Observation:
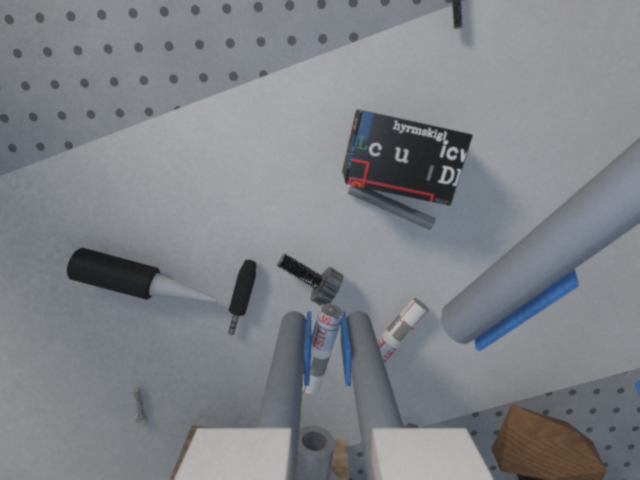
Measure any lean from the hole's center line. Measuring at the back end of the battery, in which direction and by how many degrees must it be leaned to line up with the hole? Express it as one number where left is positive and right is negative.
+7°

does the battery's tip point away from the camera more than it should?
yes

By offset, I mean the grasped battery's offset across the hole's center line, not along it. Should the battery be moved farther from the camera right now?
No

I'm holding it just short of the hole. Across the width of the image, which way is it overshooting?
To the left.

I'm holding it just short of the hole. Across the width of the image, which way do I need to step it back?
To the right.
